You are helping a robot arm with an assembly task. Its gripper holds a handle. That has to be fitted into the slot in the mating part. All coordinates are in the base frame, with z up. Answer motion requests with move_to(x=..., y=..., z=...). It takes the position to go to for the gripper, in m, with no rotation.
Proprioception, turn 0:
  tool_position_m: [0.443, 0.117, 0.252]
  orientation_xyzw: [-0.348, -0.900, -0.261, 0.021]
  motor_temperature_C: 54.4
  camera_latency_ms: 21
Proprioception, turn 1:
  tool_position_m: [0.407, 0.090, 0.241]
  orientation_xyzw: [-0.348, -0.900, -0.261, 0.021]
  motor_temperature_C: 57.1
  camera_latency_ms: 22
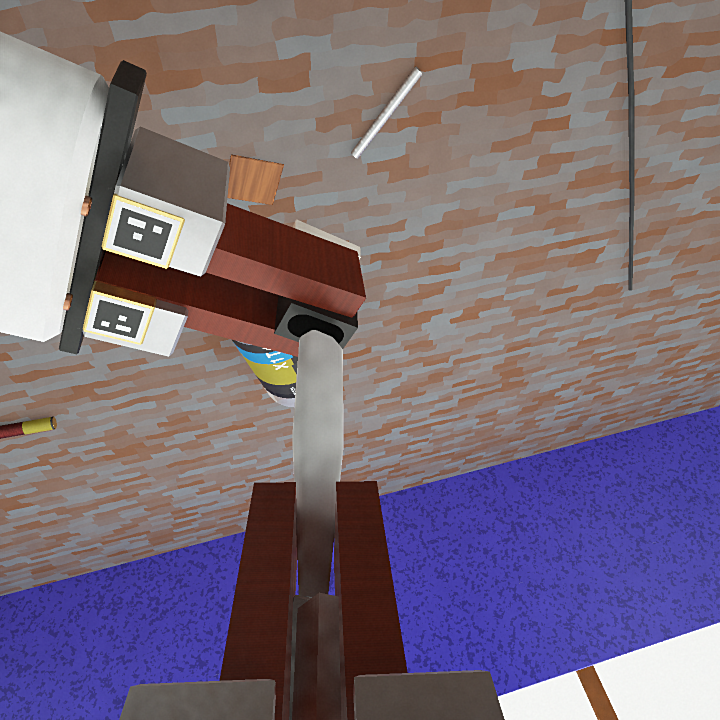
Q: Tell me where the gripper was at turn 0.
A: [0.443, 0.117, 0.252]

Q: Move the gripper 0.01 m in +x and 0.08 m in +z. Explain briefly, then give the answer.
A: Now at [0.407, 0.090, 0.241]
Move by [0.010, 0.000, 0.080]
x: 0.407 + 0.010 = 0.417
y: 0.090 + 0.000 = 0.090
z: 0.241 + 0.080 = 0.321
Final answer: move_to(x=0.417, y=0.090, z=0.321)
